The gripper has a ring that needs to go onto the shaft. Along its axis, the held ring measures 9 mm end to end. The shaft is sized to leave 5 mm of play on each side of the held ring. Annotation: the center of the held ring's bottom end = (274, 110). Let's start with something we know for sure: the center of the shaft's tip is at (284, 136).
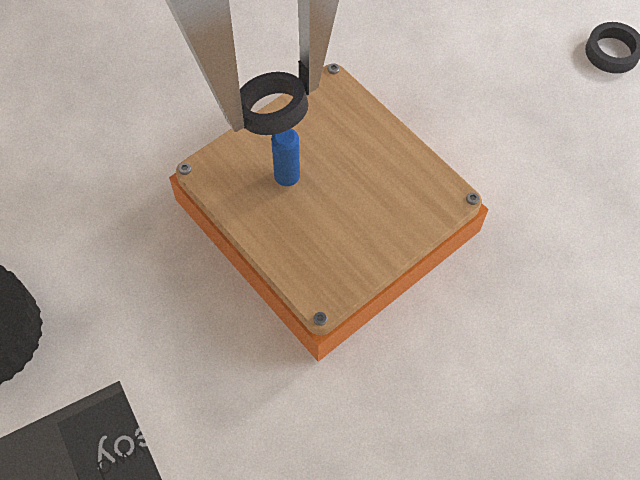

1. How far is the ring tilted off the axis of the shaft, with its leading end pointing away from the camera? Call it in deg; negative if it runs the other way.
-12

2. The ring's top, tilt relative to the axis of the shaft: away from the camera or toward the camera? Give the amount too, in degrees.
Away, 12 degrees

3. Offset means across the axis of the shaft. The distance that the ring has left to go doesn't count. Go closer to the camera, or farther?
Closer.

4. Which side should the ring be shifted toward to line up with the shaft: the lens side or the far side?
the lens side

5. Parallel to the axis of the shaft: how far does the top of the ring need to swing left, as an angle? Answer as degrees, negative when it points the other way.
-11

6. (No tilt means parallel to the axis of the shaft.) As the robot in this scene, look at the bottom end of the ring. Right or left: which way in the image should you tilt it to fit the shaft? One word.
left

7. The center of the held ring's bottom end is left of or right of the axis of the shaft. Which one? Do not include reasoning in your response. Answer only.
Left

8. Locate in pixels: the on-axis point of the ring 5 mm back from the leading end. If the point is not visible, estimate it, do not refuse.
(271, 102)

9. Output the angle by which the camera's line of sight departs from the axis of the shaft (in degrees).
34 degrees

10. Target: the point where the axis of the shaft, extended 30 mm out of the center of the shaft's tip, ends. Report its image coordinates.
(282, 97)

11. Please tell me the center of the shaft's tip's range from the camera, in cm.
38.2 cm

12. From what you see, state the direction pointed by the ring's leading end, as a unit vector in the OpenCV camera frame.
[0.19, 0.61, 0.77]

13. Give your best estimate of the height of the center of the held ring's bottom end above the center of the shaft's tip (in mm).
11 mm

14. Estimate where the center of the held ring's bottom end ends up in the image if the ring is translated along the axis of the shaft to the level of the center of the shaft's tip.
(275, 124)
